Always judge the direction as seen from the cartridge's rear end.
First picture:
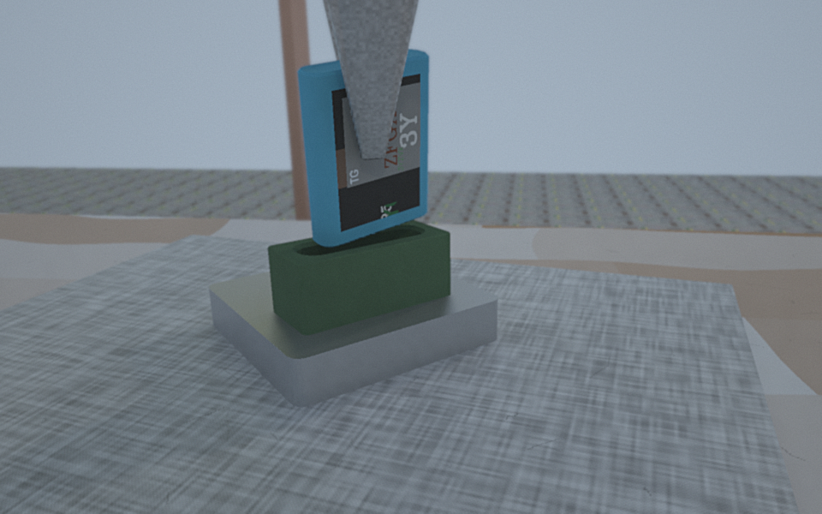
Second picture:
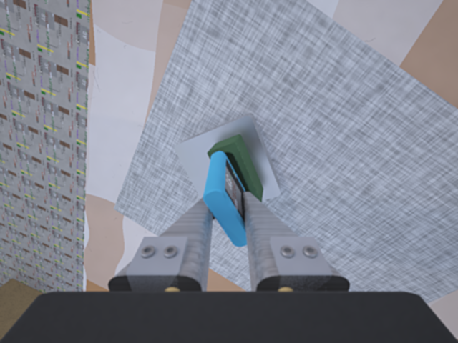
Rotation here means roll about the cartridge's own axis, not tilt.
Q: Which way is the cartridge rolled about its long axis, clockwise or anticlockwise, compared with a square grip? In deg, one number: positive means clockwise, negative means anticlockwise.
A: -27
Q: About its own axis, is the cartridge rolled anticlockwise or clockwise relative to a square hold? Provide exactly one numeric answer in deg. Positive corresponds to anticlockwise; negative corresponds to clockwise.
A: 27
